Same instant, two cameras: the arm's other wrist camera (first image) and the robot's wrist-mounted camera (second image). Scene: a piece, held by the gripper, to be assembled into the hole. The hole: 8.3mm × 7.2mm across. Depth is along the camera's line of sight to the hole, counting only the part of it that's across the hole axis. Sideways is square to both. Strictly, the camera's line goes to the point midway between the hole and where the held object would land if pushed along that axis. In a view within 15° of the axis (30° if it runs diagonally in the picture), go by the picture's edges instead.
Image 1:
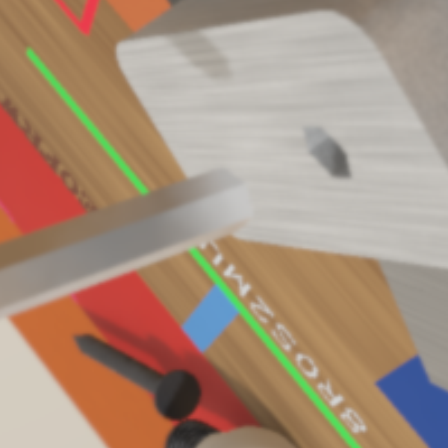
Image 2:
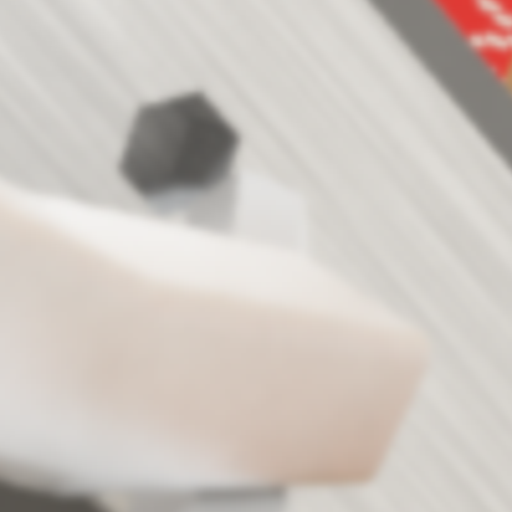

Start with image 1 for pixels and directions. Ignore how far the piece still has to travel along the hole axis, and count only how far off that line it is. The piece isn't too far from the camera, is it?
Yes, it is.
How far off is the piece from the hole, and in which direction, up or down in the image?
2.1 mm up
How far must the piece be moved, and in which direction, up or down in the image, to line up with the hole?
2.1 mm down
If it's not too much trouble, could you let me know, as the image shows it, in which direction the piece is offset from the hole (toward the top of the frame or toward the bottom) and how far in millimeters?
Toward the top of the frame, 2.1 mm
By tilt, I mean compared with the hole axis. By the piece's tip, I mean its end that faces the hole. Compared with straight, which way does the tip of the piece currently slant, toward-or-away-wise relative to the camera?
Away from the camera
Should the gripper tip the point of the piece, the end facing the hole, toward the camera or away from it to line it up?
Toward the camera
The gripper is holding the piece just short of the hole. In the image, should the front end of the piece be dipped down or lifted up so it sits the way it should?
up
